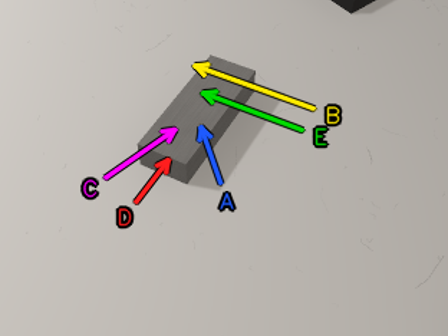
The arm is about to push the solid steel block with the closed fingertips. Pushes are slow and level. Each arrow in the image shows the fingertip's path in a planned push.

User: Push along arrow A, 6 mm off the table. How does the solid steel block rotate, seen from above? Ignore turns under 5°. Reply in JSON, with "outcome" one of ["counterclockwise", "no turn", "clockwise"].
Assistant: {"outcome": "clockwise"}
